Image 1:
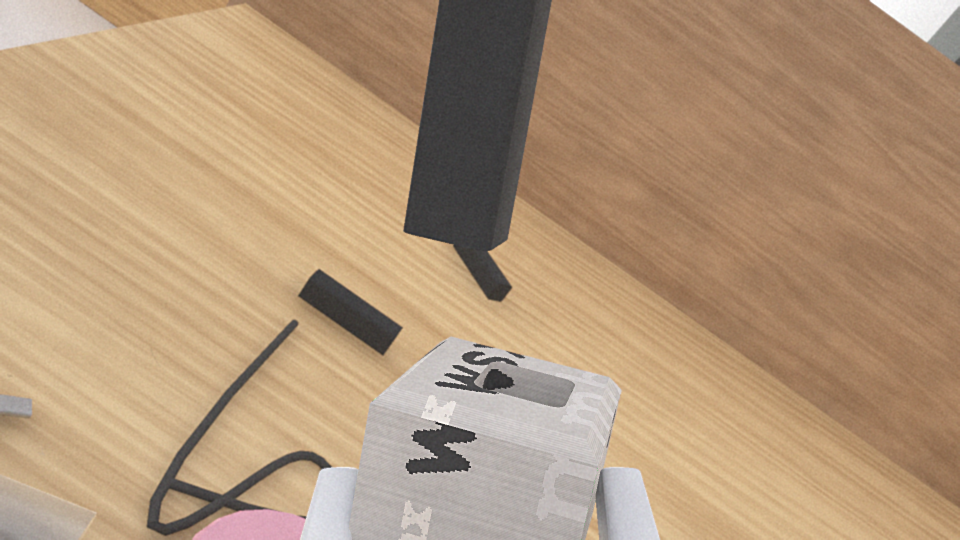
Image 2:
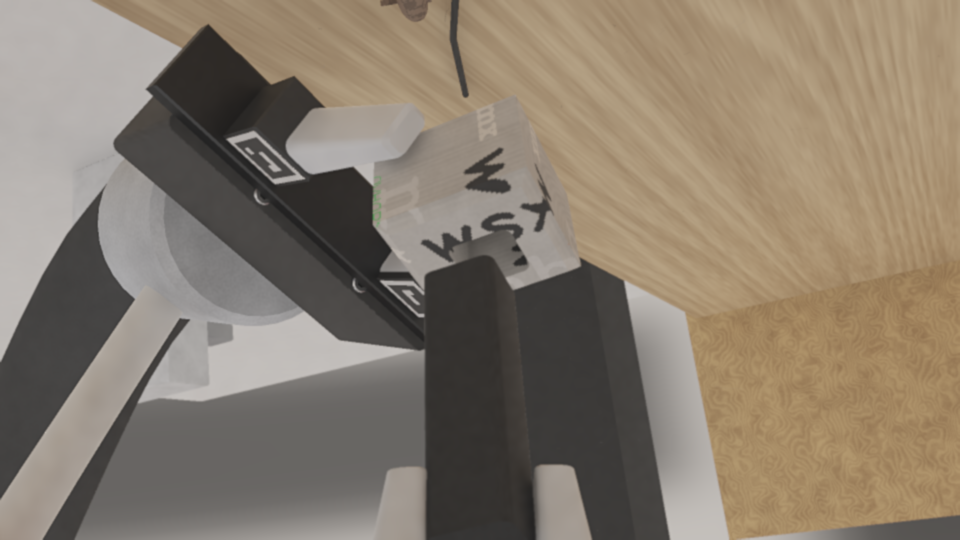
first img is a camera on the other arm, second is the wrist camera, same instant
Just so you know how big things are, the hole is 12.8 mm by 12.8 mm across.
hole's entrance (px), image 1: (525, 383)
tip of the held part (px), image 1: (456, 235)
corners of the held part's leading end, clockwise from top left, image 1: (399, 232), (429, 219), (510, 238), (487, 252)
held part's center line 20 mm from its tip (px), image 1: (481, 91)
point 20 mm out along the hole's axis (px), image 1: (554, 245)
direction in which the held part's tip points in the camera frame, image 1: [-0.17, 0.96, 0.24]
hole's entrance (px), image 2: (489, 259)
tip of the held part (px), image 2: (469, 286)
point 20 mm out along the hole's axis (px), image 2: (498, 340)
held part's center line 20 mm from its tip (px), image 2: (474, 384)
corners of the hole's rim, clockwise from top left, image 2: (445, 249), (507, 227), (532, 268), (473, 288)
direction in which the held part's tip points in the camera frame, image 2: [-0.05, -0.74, 0.67]
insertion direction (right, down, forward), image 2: [-0.07, -0.74, 0.67]
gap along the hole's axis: 18.1 mm
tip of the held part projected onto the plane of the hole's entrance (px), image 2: (463, 211)
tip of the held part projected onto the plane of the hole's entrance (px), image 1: (434, 357)
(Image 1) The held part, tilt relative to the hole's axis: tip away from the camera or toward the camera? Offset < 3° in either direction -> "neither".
neither
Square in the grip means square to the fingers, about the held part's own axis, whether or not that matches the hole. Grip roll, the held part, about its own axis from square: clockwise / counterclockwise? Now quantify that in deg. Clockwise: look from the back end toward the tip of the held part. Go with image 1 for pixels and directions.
counterclockwise, 22°
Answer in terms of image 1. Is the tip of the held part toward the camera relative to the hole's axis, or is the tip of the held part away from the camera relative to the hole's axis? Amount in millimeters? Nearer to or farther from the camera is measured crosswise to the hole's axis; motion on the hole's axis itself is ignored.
away, 3.3 mm
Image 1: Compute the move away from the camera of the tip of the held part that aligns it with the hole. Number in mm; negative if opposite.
-3.3
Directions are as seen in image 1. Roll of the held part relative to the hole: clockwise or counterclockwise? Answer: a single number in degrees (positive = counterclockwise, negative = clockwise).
-1
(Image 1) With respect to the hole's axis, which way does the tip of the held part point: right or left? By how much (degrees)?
right, 1°
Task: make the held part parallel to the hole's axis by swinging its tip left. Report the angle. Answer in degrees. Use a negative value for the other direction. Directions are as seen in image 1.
1
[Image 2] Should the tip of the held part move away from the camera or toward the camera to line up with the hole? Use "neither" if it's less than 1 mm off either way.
away
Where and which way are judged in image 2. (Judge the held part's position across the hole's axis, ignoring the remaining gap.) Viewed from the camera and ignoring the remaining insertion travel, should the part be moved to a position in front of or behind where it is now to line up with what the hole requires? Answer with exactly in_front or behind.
behind
